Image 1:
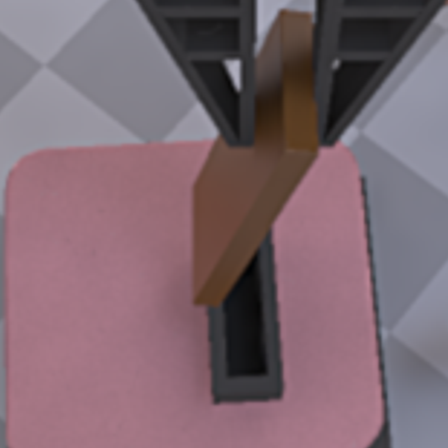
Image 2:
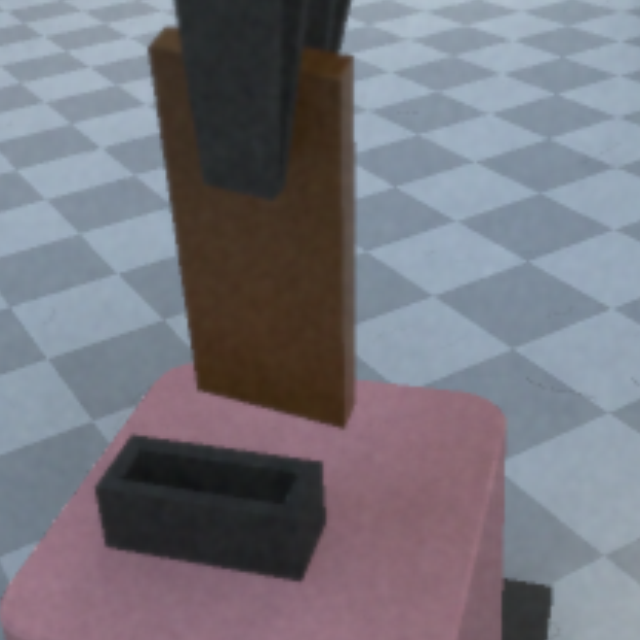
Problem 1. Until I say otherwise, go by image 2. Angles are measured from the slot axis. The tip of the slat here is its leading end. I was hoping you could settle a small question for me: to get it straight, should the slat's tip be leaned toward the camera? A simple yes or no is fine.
Yes

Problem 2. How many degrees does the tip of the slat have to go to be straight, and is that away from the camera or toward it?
15°, toward the camera

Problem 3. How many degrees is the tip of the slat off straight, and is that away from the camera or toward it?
15°, away from the camera

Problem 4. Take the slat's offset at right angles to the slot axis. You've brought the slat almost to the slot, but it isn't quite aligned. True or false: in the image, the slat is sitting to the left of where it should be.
False

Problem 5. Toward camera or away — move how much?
1.9 mm toward the camera.

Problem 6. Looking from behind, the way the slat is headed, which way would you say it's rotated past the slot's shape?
Clockwise.

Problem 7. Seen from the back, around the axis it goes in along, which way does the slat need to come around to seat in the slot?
Counterclockwise

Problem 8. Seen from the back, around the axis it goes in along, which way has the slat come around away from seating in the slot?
Clockwise
